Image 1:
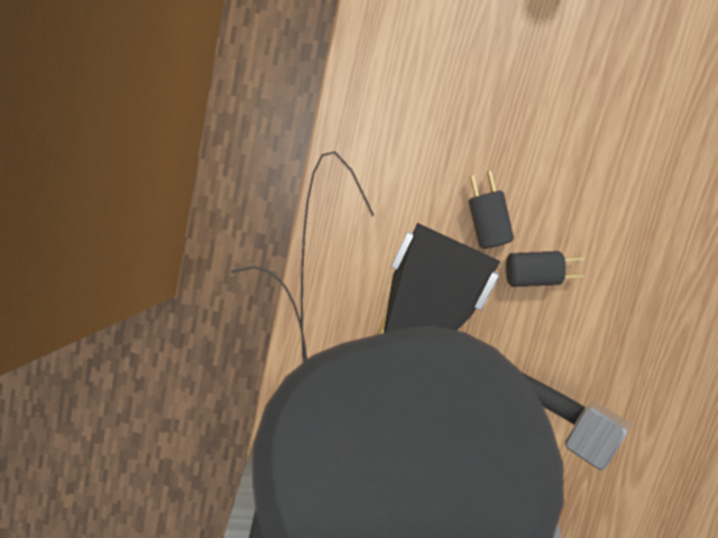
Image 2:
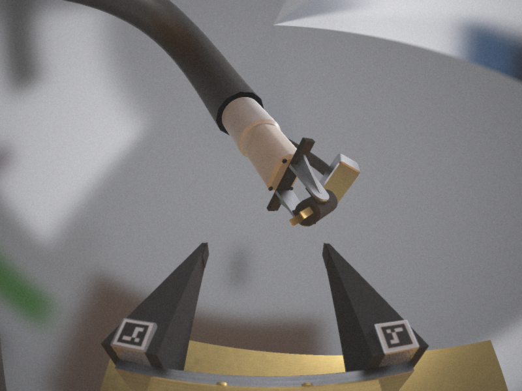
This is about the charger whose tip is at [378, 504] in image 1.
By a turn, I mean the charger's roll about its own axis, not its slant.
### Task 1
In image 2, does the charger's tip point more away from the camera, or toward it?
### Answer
toward
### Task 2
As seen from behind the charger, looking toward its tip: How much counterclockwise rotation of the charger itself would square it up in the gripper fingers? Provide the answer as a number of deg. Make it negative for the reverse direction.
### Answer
-18
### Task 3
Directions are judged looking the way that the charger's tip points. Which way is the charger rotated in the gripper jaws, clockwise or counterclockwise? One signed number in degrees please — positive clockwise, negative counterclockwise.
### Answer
-18
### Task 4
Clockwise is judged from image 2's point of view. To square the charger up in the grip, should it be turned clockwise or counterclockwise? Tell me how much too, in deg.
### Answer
counterclockwise, 18 degrees
